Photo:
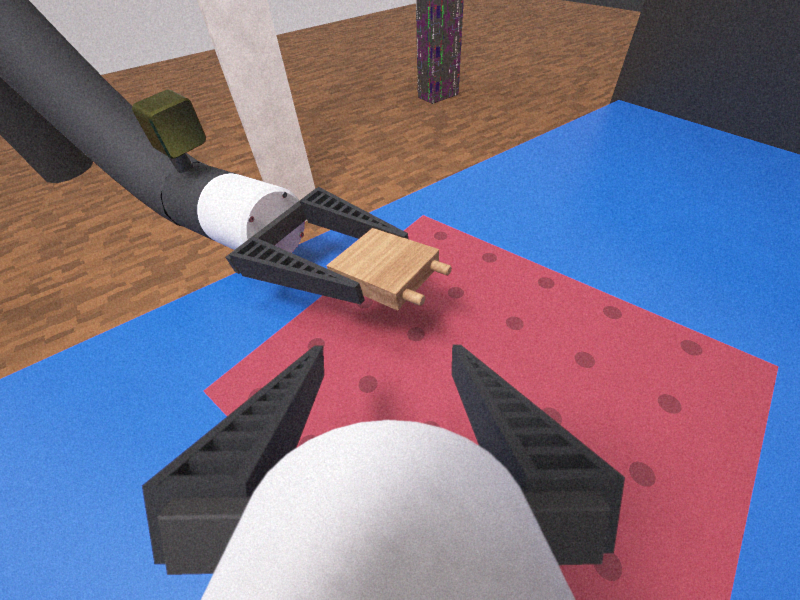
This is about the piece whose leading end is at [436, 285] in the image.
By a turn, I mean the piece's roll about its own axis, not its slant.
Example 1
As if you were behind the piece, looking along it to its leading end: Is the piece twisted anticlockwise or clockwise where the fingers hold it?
Anticlockwise
